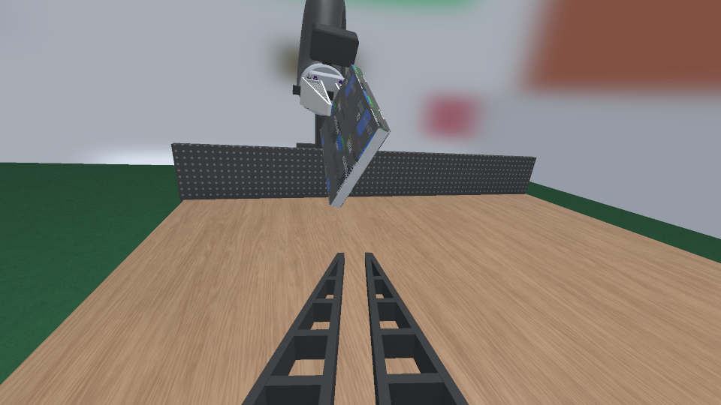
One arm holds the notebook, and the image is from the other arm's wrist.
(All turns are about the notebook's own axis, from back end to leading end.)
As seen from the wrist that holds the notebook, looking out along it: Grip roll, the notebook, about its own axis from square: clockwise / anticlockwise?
Anticlockwise
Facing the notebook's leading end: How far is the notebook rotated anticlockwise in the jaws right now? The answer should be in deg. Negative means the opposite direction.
-16
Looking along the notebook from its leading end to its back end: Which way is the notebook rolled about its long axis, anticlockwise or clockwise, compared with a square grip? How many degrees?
Clockwise, 16°
